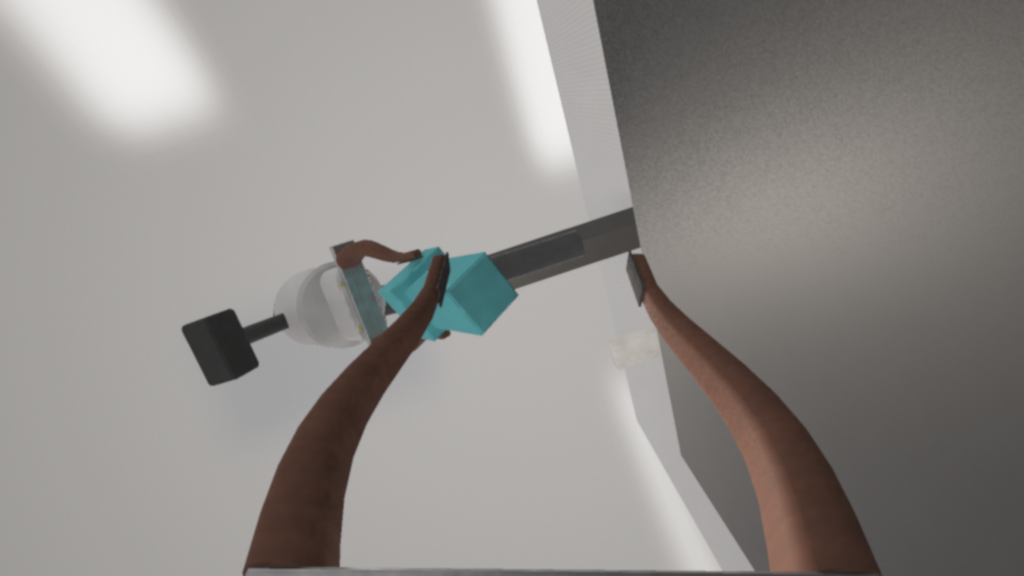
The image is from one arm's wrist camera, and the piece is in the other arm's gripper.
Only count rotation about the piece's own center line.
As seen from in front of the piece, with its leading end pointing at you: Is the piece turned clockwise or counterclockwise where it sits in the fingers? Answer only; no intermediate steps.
Counterclockwise
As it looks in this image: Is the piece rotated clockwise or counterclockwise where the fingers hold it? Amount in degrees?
Counterclockwise, 21°
